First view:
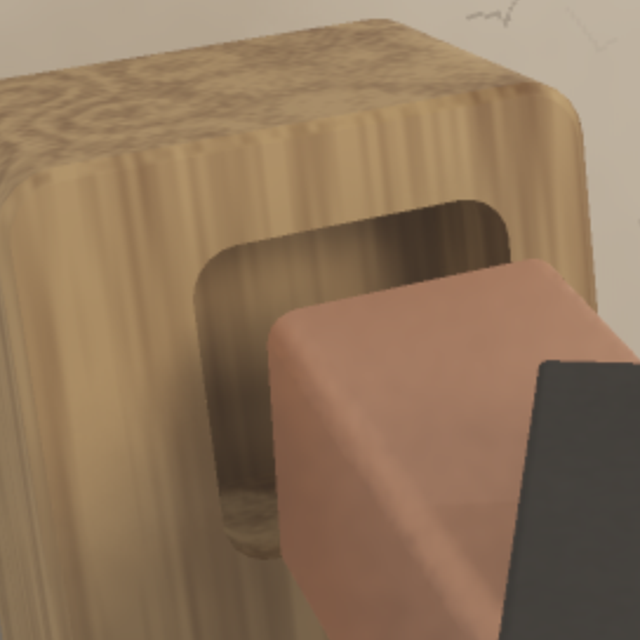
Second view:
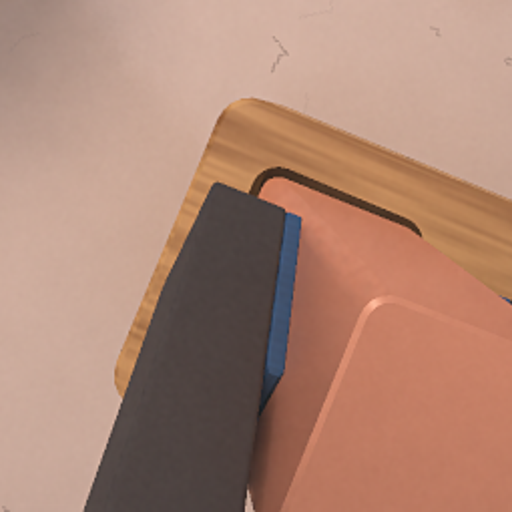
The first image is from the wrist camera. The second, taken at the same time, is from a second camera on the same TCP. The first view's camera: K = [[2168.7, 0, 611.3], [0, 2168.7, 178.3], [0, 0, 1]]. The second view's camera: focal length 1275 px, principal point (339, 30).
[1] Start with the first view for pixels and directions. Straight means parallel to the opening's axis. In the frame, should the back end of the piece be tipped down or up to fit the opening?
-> up
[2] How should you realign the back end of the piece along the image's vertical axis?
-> Tilt it up
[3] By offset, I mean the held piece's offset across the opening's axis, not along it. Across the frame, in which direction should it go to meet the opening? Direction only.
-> left
